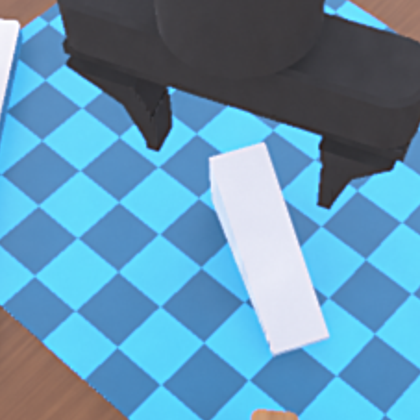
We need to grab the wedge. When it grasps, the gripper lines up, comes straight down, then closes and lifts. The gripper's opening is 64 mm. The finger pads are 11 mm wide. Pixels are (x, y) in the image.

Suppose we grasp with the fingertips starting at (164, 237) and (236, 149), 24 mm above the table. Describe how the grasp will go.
It slips out as the fingers close.
